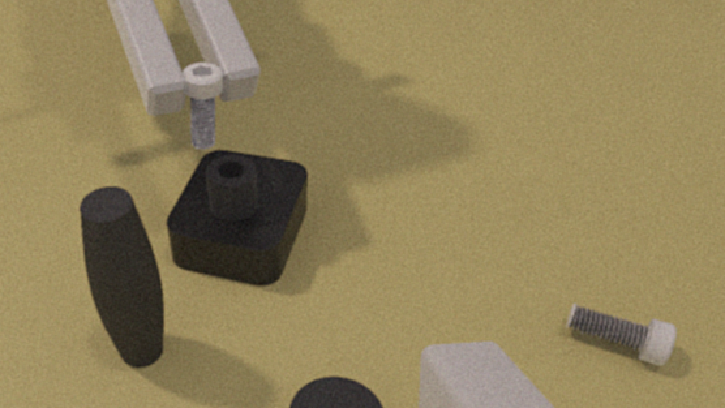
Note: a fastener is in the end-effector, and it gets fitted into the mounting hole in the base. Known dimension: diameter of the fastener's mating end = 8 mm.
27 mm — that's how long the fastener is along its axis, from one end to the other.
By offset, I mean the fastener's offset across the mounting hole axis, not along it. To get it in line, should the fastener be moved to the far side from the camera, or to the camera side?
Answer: To the camera side, 7.8 mm.
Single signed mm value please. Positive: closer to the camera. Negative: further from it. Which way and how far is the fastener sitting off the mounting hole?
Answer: -7.8
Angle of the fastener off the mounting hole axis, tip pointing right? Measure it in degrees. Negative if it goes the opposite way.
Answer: -4
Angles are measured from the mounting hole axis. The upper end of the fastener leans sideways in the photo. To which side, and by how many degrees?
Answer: Right, 4°
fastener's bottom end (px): [203, 142]
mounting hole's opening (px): [231, 169]
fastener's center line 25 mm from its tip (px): [202, 76]
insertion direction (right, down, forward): [0.08, 0.72, 0.69]
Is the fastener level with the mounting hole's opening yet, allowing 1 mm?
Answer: no
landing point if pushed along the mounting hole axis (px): [205, 156]
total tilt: 5°
